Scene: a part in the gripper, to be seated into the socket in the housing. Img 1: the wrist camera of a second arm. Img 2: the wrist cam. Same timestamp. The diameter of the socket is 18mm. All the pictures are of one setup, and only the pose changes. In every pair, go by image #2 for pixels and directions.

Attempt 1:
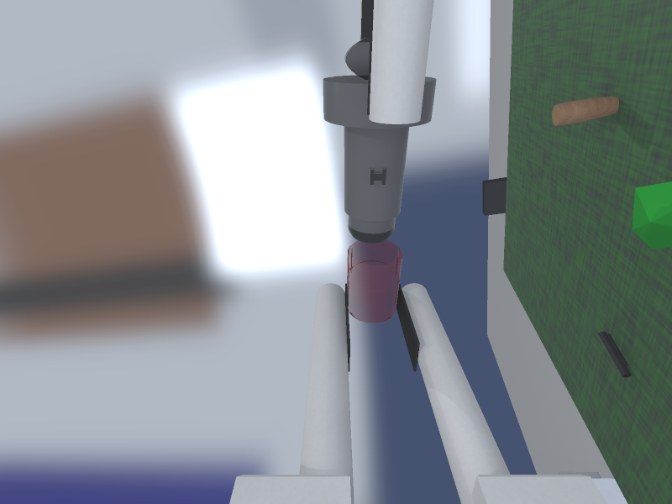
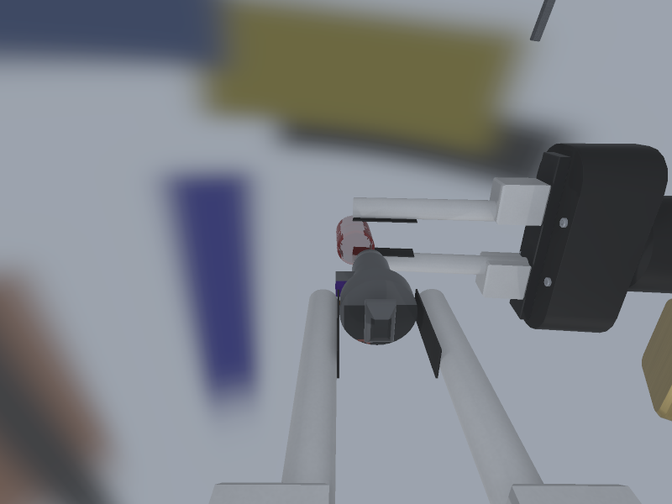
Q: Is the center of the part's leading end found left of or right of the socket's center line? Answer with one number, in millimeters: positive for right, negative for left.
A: 5

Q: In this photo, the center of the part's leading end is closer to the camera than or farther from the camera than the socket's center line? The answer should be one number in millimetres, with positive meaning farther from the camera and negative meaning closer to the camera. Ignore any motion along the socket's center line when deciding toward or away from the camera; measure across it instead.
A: 4

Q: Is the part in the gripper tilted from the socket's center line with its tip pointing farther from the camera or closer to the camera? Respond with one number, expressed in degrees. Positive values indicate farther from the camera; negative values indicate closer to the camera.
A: 0
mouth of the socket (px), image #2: (355, 248)
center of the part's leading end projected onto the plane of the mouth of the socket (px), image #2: (366, 252)

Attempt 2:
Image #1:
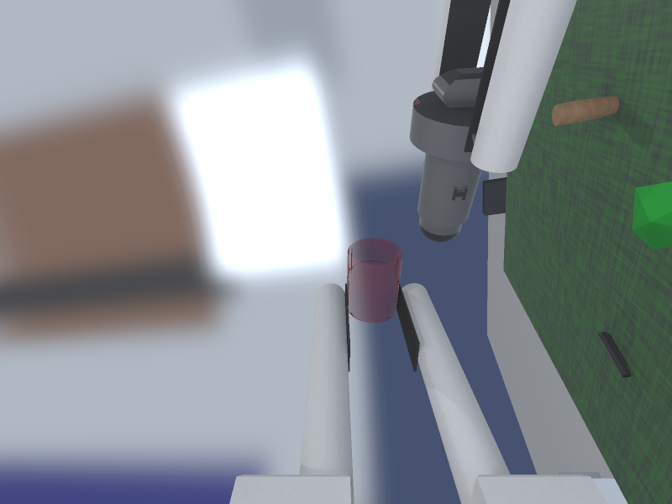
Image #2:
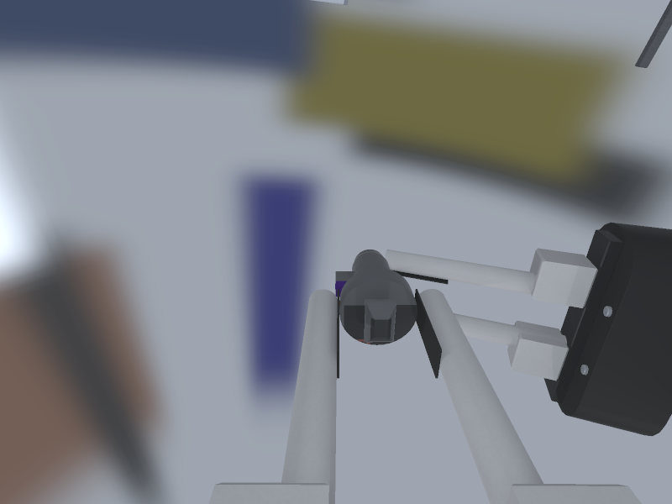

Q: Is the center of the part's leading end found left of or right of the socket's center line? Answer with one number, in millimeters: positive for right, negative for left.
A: -10

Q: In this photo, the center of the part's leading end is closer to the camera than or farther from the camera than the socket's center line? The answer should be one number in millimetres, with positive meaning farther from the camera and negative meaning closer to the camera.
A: -25

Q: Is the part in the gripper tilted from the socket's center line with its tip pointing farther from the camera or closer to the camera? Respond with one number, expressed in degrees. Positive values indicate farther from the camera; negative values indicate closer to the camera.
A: -1
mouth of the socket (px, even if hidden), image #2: (381, 301)
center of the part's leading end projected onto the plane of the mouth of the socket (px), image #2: (369, 258)
